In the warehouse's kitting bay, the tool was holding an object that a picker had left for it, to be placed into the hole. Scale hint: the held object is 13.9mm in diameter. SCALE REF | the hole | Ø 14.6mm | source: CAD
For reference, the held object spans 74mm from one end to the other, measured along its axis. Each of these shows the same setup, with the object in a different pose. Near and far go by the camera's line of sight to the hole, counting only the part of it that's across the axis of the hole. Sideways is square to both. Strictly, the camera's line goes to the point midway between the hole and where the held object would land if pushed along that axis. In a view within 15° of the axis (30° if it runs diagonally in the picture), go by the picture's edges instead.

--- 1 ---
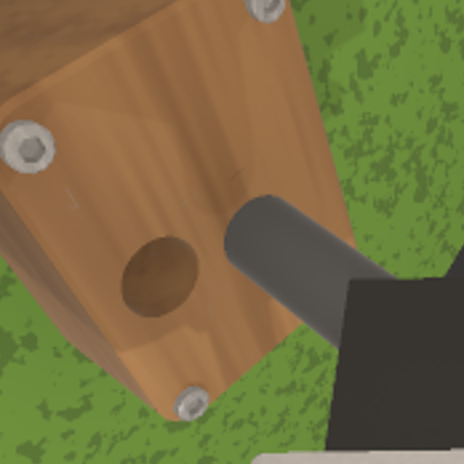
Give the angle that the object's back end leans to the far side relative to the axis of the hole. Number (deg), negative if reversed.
-3

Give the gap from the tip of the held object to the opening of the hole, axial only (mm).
7.8 mm

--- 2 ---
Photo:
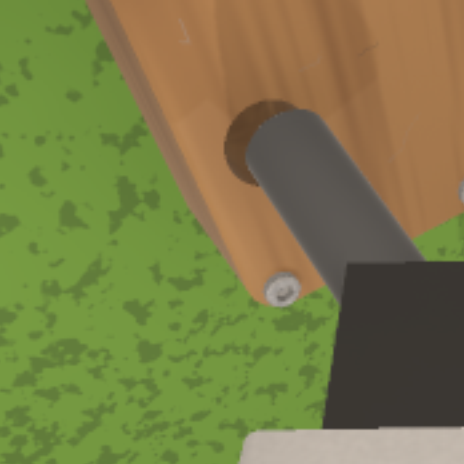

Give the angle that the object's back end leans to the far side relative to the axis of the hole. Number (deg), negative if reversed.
+15

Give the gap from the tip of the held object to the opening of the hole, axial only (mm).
2.2 mm

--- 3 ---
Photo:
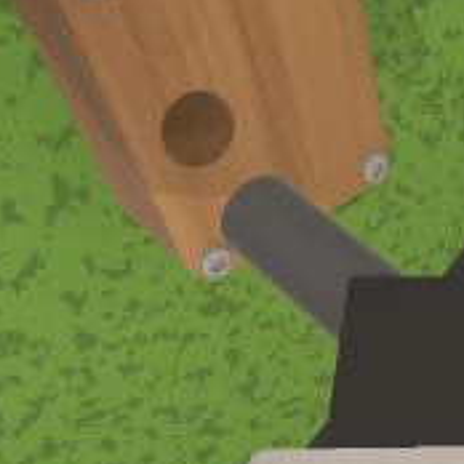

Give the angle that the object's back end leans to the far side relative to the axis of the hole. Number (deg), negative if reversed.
+5

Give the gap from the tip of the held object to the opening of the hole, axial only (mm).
27.9 mm

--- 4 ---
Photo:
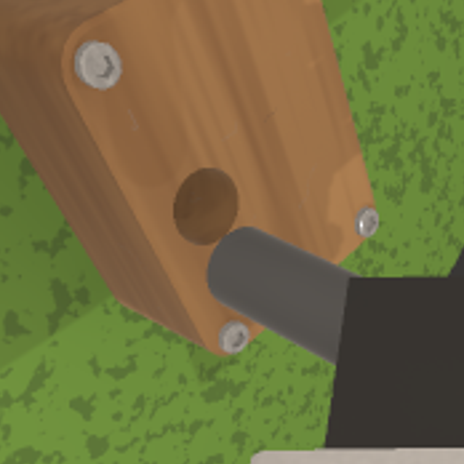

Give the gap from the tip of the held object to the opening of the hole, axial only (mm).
18.9 mm
